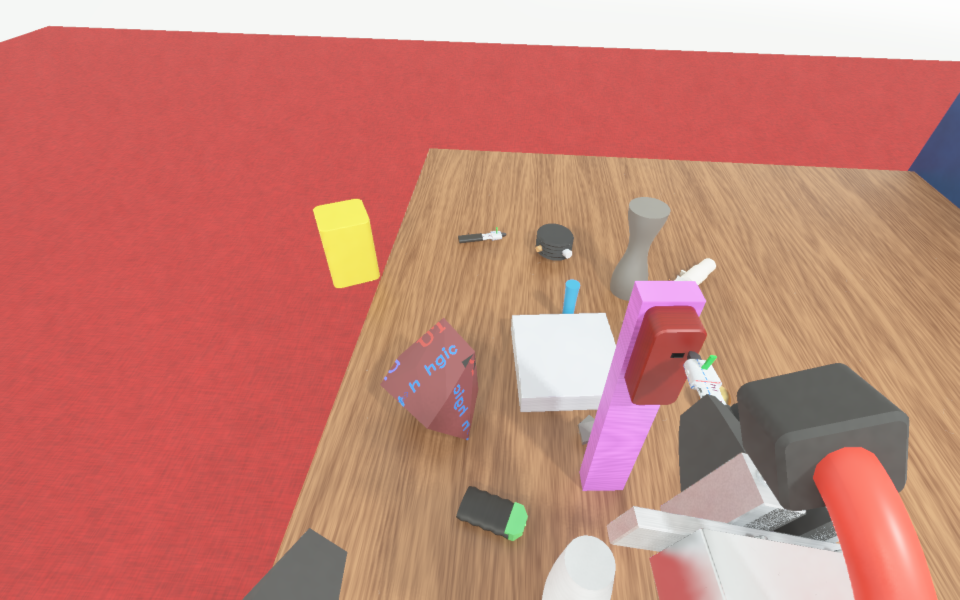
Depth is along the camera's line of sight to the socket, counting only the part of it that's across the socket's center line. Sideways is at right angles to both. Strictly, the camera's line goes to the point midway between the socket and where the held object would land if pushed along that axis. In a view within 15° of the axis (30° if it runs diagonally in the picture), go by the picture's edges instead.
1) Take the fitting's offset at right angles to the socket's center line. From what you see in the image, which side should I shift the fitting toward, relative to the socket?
The left

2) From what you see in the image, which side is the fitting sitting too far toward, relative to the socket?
The right
